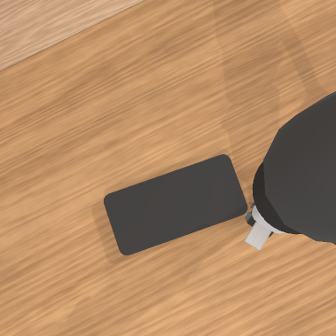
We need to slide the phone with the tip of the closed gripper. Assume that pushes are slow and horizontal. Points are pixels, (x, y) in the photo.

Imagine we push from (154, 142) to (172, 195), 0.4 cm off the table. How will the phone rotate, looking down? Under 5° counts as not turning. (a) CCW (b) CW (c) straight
c

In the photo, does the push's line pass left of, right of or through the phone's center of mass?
Through it

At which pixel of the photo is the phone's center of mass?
(175, 204)
